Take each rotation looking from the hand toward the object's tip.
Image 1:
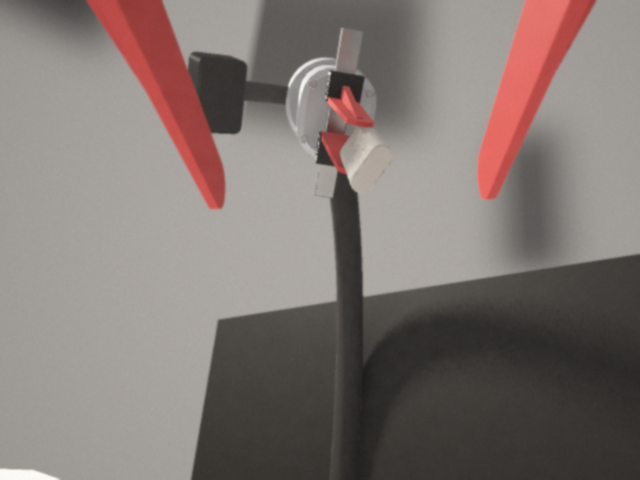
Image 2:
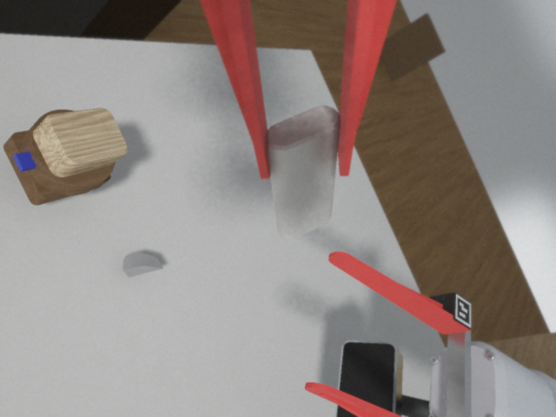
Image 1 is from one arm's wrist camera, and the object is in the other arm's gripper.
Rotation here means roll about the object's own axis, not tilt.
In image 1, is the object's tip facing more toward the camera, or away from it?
toward
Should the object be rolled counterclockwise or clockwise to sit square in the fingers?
clockwise
